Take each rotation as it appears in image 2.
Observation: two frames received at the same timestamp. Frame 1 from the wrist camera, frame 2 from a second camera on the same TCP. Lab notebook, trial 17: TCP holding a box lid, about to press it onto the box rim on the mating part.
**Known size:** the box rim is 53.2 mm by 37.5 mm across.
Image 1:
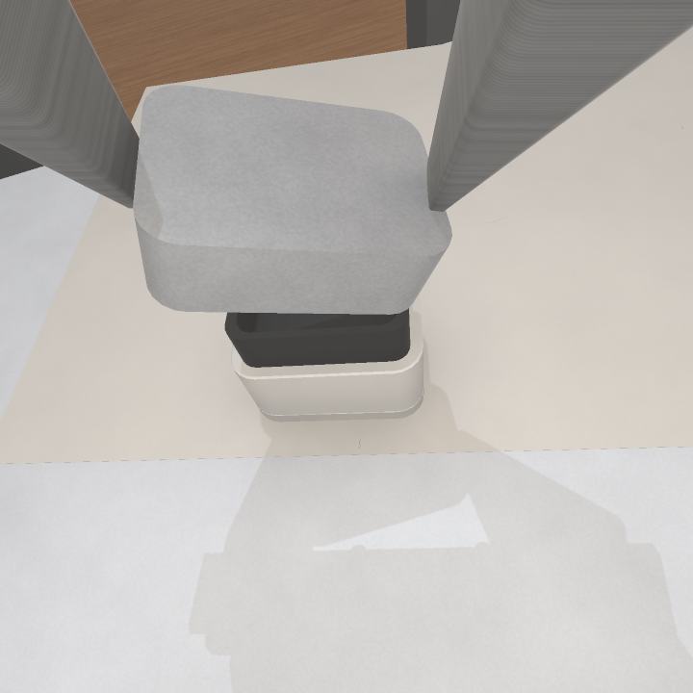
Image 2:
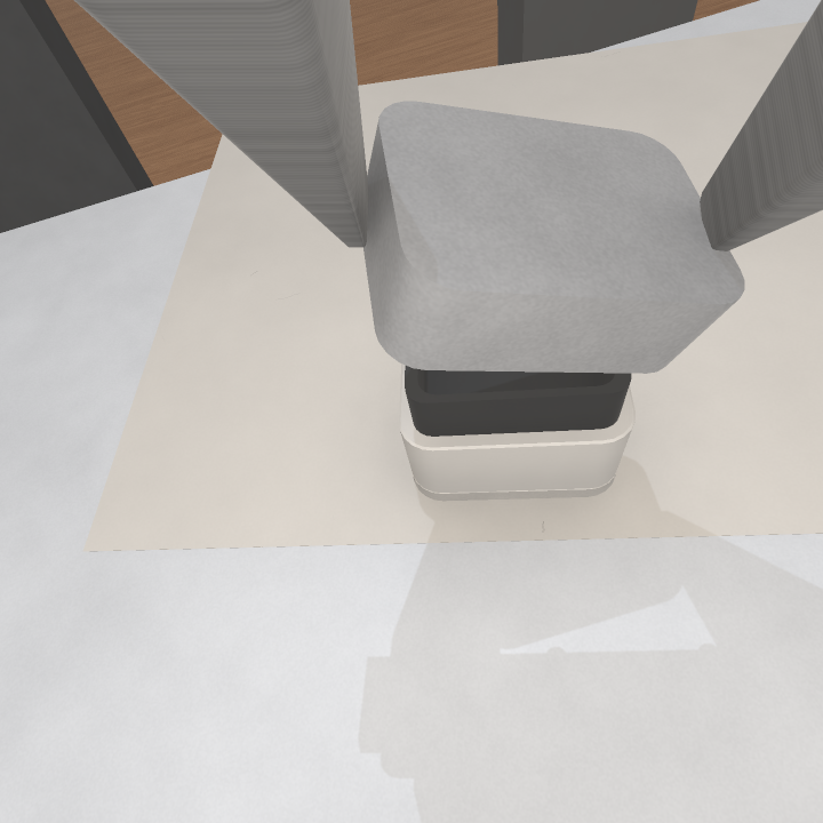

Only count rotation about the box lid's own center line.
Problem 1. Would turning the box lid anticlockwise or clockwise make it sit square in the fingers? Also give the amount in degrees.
10° clockwise
